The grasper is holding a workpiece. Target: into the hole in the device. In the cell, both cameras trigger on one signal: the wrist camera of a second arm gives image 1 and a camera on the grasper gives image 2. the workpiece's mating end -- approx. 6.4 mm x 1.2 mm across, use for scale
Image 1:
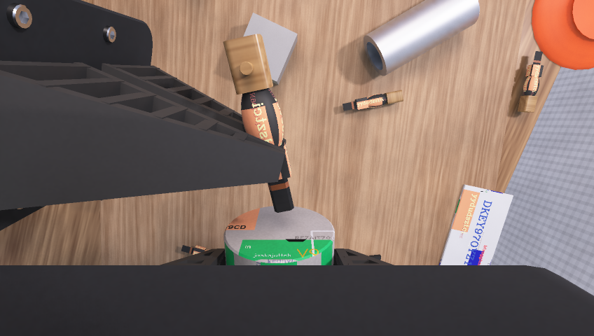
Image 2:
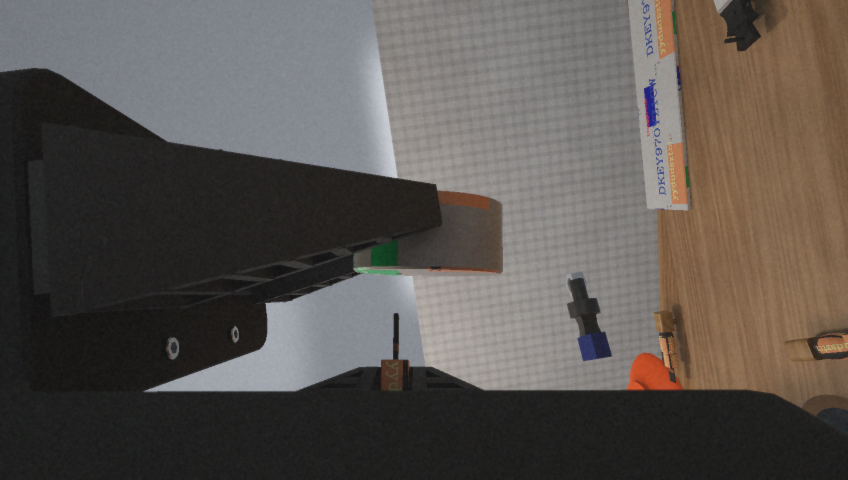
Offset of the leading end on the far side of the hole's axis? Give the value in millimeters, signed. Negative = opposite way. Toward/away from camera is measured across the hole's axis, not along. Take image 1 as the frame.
0
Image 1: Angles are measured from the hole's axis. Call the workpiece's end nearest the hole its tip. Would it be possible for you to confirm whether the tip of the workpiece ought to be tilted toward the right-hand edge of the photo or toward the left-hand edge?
It ought to be tilted toward the left-hand edge.
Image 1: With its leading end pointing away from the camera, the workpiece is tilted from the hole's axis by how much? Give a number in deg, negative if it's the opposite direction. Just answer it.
-1
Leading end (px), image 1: [284, 210]
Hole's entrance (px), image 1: [295, 240]
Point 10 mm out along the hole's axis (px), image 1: [295, 213]
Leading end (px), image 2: [396, 314]
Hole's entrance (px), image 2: [399, 273]
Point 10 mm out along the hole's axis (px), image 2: [398, 310]
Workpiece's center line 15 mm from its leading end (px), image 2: [395, 374]
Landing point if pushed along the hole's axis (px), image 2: [397, 273]
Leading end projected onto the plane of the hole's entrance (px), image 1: [284, 240]
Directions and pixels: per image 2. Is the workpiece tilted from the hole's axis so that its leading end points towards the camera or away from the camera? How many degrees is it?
Away, 12°
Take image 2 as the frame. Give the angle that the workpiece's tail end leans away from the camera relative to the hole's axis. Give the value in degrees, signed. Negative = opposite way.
-12
